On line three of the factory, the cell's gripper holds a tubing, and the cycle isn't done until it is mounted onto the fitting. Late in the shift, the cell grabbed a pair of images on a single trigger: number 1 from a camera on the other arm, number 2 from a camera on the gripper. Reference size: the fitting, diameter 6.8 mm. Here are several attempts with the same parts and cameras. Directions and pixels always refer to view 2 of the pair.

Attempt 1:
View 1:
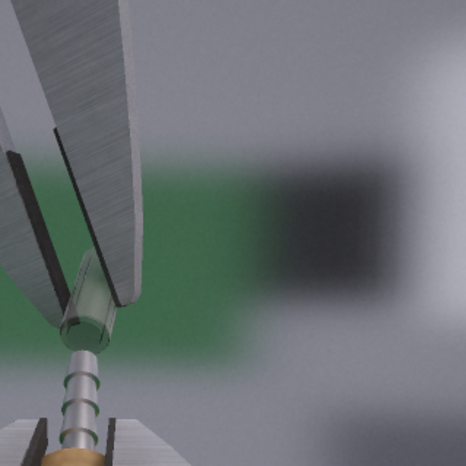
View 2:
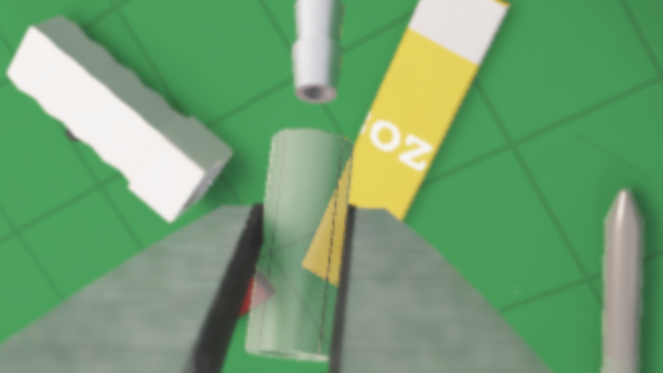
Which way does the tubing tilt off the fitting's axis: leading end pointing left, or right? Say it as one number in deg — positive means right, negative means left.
3.7
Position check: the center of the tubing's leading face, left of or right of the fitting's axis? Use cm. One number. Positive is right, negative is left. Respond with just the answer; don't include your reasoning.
0.0
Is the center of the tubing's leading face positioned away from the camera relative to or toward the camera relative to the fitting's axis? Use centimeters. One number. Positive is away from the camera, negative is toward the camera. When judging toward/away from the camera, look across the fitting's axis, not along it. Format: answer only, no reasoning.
0.0
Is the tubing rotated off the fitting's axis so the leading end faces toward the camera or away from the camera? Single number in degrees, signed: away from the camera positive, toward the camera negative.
-7.9
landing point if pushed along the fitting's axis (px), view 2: (316, 93)

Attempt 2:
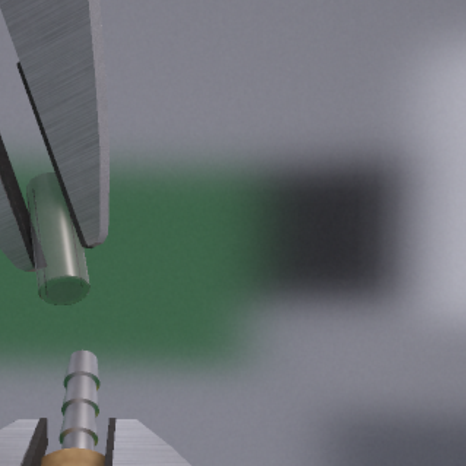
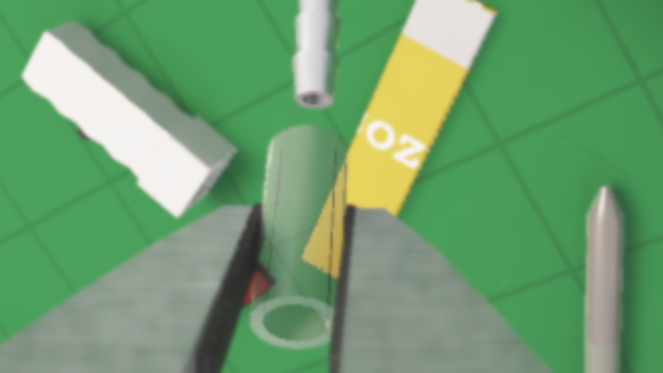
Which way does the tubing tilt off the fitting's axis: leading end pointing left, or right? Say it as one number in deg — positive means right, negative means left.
1.0
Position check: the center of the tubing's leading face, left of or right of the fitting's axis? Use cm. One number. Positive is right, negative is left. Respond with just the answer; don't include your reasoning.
0.0
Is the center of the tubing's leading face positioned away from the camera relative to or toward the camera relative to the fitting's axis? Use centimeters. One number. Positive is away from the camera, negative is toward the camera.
-0.8
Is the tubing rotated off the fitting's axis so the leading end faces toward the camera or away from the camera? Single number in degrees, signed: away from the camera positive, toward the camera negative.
19.2
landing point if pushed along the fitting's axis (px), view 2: (312, 71)

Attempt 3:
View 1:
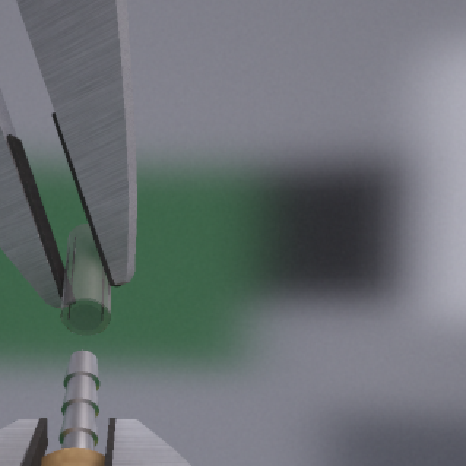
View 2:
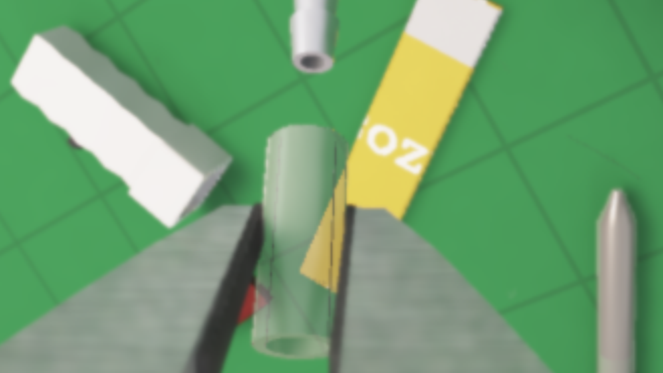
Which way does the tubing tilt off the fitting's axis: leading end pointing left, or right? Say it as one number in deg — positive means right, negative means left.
0.0
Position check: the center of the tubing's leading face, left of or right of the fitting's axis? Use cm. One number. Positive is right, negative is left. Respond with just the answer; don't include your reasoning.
0.0
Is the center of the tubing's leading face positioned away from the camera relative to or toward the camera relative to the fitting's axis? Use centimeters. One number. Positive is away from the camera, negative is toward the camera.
0.0
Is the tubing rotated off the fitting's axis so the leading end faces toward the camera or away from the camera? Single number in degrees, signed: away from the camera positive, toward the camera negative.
0.0
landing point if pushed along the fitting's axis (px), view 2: (312, 62)

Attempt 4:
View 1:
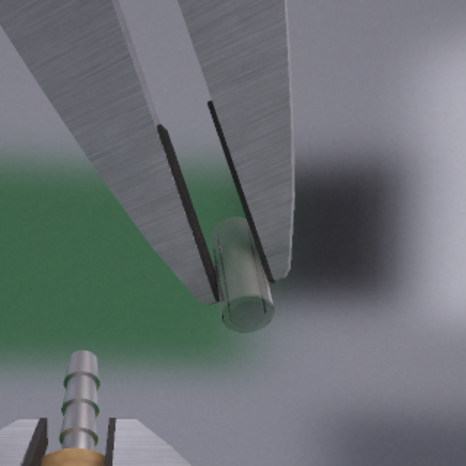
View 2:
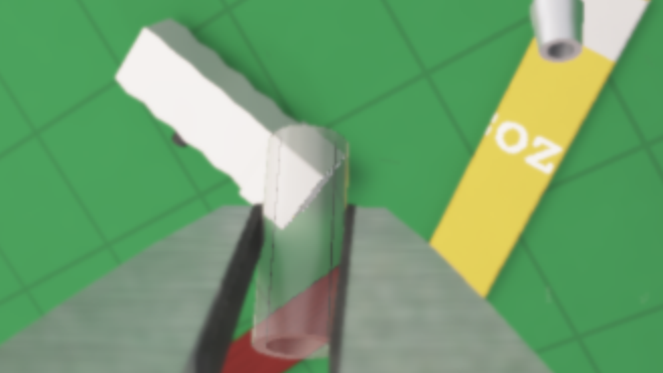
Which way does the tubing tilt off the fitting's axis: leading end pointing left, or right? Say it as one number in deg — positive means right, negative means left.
0.0
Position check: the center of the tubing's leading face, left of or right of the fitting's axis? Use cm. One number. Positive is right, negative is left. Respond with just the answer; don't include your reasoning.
-3.1
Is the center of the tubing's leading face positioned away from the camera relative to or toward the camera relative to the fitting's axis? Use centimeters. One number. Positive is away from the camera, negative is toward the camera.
0.8
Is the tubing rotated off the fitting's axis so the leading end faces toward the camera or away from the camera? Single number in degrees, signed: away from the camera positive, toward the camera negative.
0.0
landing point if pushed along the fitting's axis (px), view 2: (311, 90)

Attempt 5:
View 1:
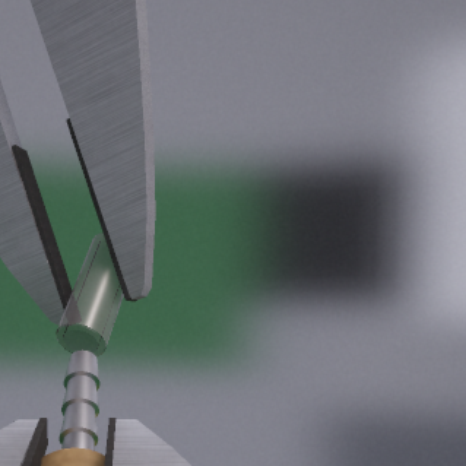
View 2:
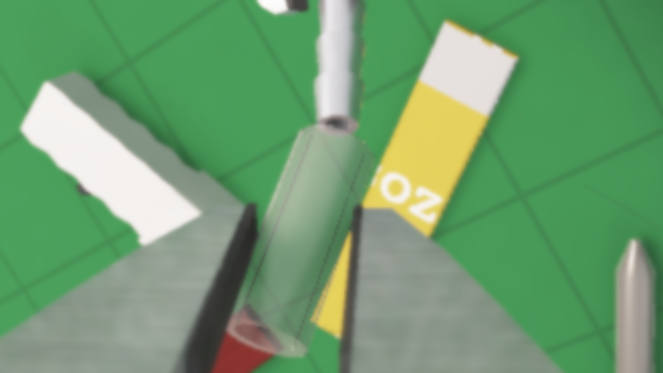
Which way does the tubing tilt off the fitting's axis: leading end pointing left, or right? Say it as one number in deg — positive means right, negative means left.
16.1
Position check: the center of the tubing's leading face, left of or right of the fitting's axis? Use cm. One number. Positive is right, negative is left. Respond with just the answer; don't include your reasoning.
0.0
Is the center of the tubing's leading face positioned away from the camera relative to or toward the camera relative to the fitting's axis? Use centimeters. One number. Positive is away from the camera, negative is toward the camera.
-0.1
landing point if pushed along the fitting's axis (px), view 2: (338, 120)

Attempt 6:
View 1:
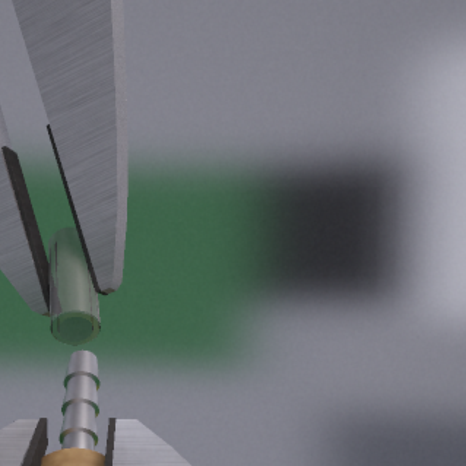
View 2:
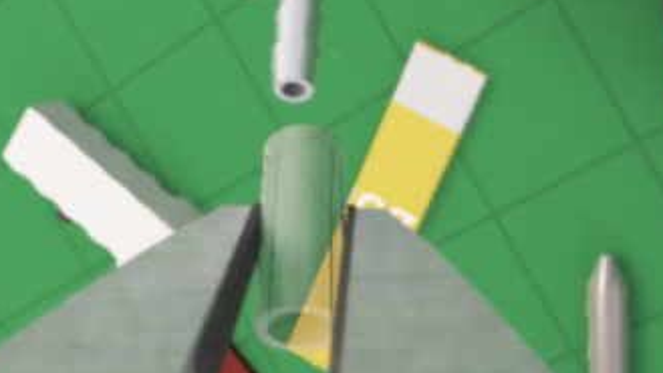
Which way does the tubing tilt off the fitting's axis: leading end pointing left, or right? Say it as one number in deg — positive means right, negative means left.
-1.9
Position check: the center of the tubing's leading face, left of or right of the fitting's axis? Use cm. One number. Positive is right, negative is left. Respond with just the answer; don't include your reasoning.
0.2
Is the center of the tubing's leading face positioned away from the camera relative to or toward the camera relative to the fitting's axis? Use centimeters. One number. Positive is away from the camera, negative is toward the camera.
0.0
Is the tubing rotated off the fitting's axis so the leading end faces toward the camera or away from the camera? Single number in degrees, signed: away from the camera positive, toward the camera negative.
6.0
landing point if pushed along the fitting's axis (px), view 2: (309, 89)
